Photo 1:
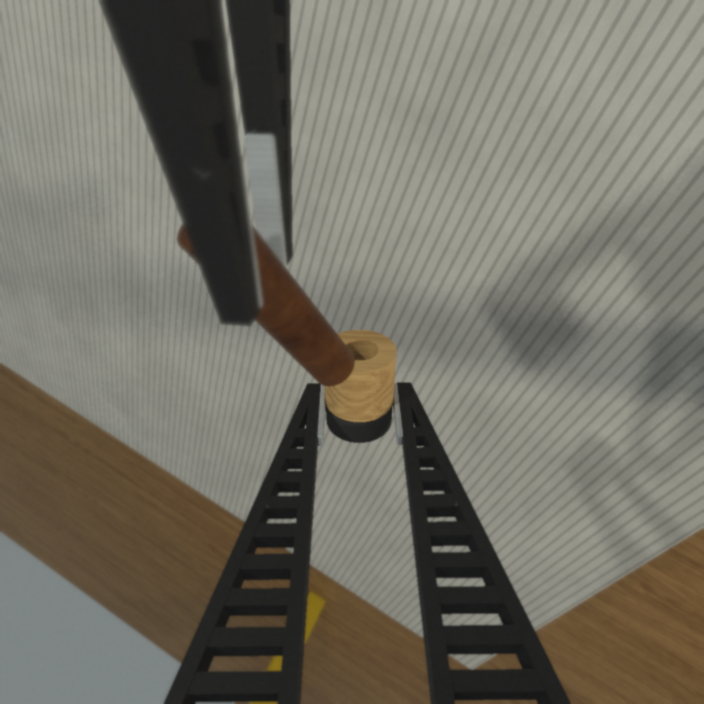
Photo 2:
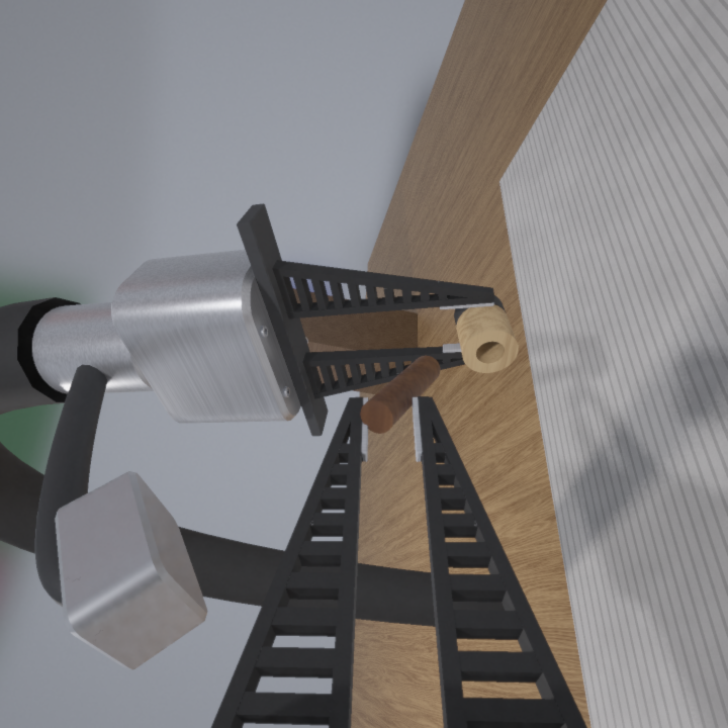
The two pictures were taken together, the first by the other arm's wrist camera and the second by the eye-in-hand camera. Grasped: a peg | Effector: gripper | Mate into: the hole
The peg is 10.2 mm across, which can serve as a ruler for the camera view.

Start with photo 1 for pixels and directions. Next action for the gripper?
Tilt the peg's back end 23° to the right and 23° further from the camera, pivoting on its tip. Shift the peg 7 mm to the right and 25 mm further from the camera. Then push it straight in.
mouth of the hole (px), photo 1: x=359, y=349
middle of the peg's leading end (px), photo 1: x=333, y=366
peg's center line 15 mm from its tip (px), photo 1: x=302, y=331
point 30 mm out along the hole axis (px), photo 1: x=360, y=251
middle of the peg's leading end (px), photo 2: x=426, y=368
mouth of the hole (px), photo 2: x=490, y=352
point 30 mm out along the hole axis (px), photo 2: x=506, y=407
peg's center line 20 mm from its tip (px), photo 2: x=407, y=387
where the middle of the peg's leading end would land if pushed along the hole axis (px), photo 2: x=424, y=347
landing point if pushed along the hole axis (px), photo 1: x=335, y=408
